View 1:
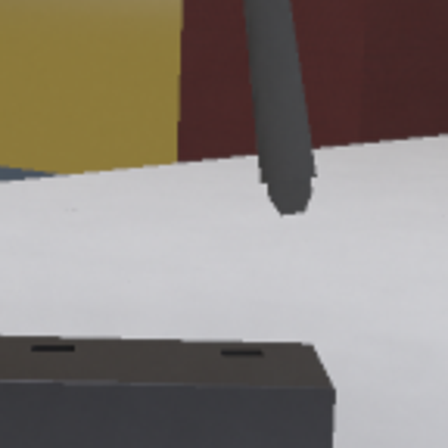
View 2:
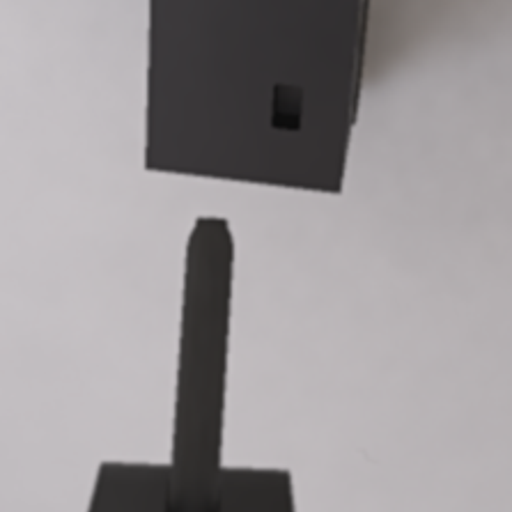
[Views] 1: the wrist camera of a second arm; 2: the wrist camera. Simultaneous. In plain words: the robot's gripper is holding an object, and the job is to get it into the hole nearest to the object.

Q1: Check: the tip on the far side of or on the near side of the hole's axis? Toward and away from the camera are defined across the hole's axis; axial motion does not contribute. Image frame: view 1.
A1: near side
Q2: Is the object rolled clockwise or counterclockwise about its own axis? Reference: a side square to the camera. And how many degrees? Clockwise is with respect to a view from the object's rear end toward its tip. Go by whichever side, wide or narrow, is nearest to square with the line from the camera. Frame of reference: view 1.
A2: Hard to tell from this view: somewhere between 10° clockwise and 25° counterclockwise. I'd look again from closer, or from another side.
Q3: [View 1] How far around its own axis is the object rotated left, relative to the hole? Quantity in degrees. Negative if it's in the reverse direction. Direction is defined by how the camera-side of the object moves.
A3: 0
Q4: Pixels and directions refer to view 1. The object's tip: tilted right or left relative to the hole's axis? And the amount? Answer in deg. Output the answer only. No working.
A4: right, 10°
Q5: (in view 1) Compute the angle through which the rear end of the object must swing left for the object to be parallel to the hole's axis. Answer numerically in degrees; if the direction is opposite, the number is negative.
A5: -10
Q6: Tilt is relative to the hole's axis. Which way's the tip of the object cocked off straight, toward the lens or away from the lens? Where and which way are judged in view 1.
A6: Toward
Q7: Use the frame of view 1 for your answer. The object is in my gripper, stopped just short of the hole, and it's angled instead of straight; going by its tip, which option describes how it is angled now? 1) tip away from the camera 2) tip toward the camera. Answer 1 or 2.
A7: 2
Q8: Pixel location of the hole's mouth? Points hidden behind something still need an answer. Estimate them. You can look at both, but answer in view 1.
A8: (241, 353)
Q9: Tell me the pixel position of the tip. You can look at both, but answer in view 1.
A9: (292, 214)
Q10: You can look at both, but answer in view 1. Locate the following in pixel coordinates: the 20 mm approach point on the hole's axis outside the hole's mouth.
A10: (247, 222)
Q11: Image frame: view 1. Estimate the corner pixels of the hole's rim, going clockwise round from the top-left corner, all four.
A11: (219, 349), (262, 350), (264, 356), (221, 355)
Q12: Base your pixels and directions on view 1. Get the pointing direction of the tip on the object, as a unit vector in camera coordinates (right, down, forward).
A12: [0.12, 0.99, 0.04]
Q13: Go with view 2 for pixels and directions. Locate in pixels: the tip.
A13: (211, 234)
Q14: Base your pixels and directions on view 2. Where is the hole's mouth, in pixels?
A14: (287, 107)
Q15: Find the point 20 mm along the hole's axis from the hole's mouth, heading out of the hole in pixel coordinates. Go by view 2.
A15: (264, 182)
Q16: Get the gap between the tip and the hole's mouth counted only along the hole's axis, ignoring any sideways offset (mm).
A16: 22.3 mm
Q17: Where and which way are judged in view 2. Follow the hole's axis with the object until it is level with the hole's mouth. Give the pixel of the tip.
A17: (243, 144)
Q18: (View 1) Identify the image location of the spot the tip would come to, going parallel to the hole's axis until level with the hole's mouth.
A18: (285, 363)
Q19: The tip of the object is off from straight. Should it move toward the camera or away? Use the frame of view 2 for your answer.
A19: toward
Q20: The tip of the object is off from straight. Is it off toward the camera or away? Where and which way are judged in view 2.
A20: away
